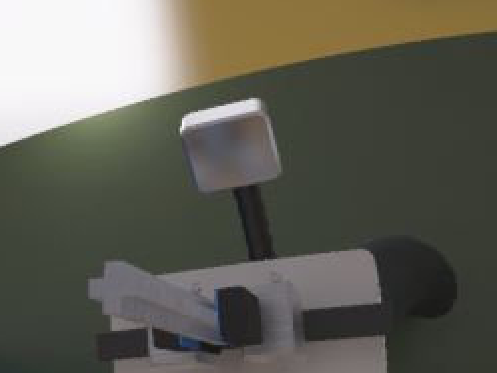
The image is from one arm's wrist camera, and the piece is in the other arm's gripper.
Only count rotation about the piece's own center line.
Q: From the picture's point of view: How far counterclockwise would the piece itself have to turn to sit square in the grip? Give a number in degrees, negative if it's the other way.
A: 6.0
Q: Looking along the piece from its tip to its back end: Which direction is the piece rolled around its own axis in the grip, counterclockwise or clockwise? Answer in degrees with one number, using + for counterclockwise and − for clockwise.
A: -6.0
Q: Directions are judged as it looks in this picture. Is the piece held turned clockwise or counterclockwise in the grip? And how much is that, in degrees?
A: Clockwise, 6.0°
